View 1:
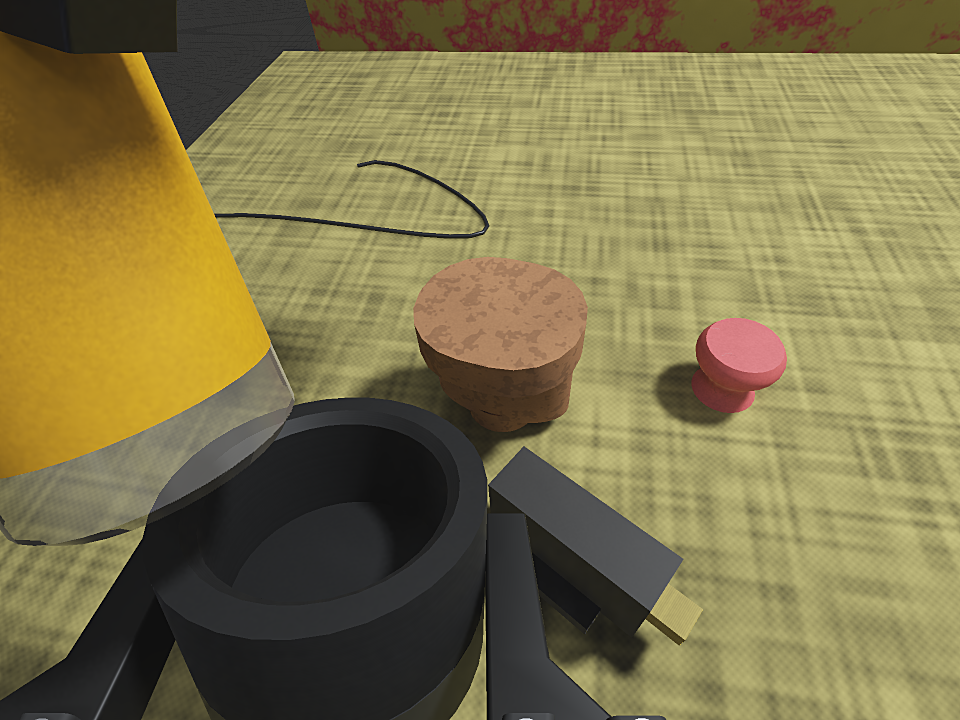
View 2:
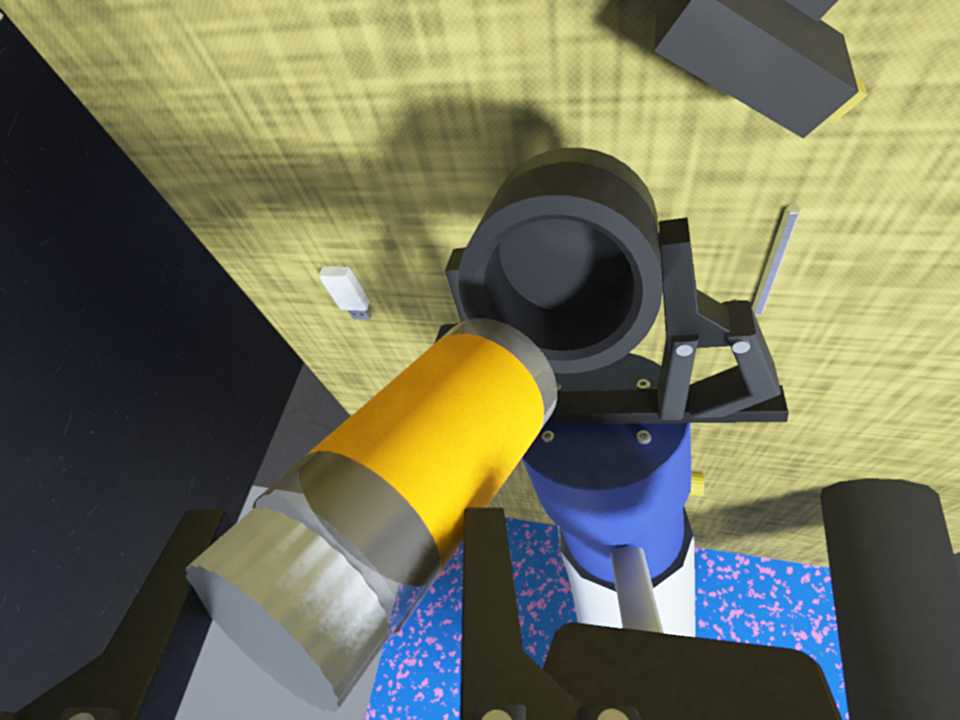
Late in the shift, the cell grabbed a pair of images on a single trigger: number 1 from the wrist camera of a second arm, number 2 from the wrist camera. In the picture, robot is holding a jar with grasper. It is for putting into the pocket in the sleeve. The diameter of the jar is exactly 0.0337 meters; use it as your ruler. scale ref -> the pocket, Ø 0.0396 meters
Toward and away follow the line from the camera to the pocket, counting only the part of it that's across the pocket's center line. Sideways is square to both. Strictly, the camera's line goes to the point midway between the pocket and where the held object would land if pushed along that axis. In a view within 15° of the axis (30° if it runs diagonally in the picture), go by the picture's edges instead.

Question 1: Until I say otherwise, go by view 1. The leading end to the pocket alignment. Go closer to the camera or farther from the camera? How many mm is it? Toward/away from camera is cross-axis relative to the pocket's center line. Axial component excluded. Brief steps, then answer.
View 1: leading end at (171, 460), pocket at (327, 486)
View 2: leading end at (500, 372), pocket at (555, 294)
Let g be the gap along the axis, d the offset away from view 1's camera, and s the offset to the right in view 1
s ≈ -19.0 mm
In view 1 it looks 7.6 mm out along the axis: 0.75 g + 0.65 d + 0.09 s = 7.6
In view 2 it looks 22.8 mm out along the axis: 0.52 g - 0.56 d - 0.65 s = 22.8
Solving: g = 15.8 mm, d = -4.0 mm
Answer: 4.0 mm farther

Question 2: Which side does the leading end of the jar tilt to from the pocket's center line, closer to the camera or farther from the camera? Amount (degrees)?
13° closer

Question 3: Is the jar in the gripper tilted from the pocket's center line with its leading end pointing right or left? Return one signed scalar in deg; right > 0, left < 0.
11
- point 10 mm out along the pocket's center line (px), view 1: (318, 438)
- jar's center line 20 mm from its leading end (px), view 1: (88, 316)
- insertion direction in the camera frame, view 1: [-0.02, 0.87, 0.49]
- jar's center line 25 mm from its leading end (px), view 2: (448, 430)
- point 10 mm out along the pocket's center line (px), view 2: (550, 314)
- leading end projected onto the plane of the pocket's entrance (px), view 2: (511, 337)
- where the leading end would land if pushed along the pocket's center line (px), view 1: (201, 546)

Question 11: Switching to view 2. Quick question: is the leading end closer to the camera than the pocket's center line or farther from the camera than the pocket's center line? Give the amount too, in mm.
17.5 mm farther

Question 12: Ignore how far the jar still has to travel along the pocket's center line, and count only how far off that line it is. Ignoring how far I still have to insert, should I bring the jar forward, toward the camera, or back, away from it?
I should bring it forward.
